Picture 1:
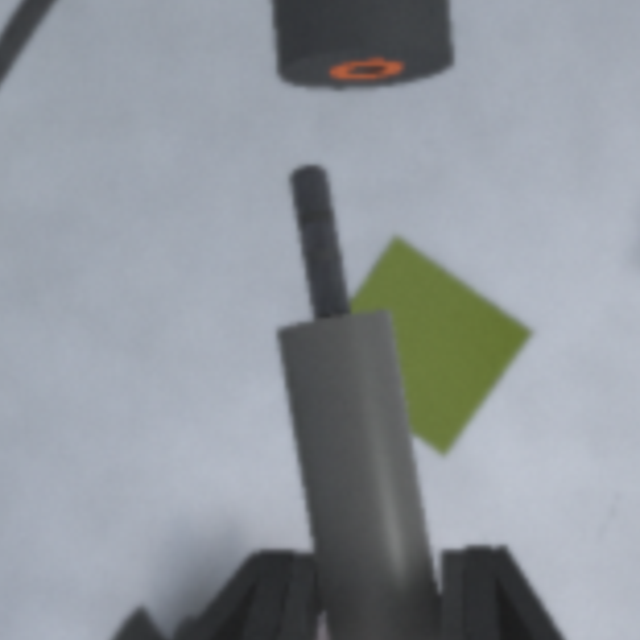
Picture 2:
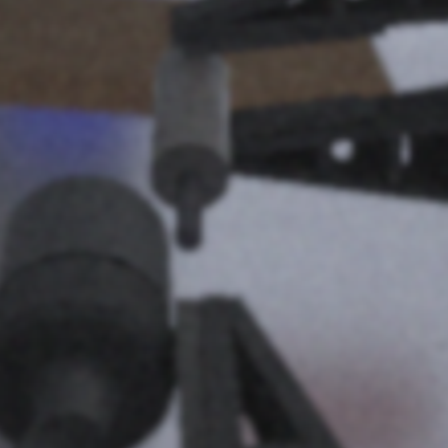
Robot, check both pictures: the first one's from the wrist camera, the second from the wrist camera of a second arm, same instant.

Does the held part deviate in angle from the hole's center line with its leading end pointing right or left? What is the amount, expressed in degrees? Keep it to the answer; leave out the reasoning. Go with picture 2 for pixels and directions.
Left, 3°
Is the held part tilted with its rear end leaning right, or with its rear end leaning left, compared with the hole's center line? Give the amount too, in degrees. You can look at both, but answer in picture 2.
Right, 3°
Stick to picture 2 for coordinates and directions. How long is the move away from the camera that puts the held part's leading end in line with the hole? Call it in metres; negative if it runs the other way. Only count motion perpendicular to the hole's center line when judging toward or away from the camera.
-0.0058
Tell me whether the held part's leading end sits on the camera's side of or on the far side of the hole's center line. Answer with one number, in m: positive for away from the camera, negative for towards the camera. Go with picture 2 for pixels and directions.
0.0058
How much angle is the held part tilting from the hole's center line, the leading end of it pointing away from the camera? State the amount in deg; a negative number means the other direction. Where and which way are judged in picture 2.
5
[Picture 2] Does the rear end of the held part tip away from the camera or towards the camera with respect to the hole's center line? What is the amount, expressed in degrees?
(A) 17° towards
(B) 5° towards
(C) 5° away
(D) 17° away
B
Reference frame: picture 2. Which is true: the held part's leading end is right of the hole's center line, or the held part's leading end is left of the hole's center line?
Right
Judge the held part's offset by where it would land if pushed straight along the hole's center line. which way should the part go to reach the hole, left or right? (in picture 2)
left
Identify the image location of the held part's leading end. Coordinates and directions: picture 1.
[307, 168]
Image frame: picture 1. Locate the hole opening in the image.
[366, 69]
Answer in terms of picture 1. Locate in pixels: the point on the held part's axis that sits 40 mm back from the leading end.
[382, 607]
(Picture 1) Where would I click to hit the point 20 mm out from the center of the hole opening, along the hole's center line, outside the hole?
[383, 269]
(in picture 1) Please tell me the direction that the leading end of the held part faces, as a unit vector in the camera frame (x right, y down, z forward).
[-0.17, -0.98, 0.03]
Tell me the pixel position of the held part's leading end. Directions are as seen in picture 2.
[188, 243]
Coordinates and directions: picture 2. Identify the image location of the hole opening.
[87, 249]
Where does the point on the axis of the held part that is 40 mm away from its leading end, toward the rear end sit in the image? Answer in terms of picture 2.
[191, 82]
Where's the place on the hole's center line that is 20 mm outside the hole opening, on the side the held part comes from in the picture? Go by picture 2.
[94, 163]
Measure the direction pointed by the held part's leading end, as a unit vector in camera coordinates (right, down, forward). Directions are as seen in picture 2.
[-0.03, 0.47, -0.88]
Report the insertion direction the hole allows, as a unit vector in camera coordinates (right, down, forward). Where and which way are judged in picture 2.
[0.02, 0.39, -0.92]
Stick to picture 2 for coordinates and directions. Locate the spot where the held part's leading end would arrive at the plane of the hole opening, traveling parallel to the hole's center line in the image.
[192, 295]
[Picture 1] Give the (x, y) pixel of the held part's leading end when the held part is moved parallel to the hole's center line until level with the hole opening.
[296, 46]
